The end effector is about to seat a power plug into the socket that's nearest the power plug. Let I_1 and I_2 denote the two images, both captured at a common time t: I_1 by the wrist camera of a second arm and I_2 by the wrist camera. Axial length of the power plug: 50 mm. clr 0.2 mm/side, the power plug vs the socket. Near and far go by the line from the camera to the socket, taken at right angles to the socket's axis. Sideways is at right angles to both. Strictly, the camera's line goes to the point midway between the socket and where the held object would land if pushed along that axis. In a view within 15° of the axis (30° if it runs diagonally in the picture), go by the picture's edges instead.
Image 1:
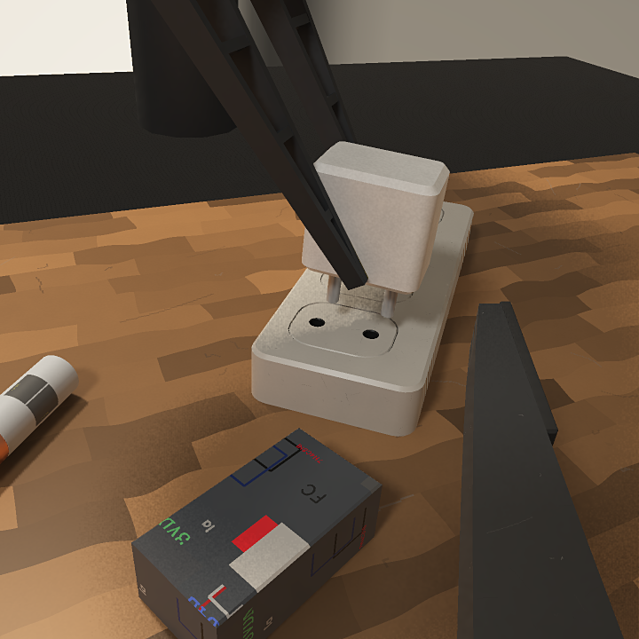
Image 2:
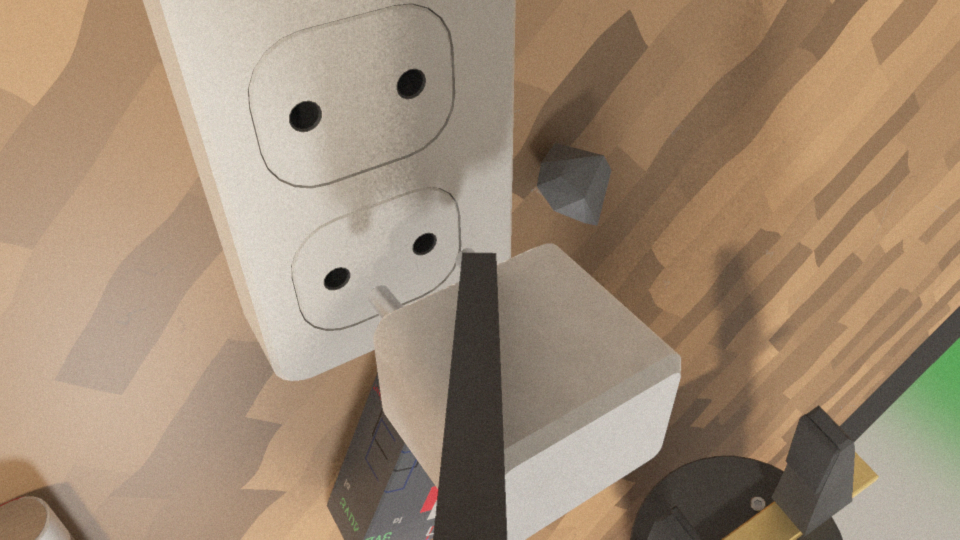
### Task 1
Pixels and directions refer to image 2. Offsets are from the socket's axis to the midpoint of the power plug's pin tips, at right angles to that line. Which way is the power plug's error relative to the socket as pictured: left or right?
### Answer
Right
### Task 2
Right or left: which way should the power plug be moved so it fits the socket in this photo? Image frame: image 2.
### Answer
left
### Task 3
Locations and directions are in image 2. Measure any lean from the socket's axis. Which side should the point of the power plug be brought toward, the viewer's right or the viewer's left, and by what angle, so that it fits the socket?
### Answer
The viewer's right, 2°
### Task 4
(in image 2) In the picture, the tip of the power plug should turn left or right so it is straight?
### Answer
right
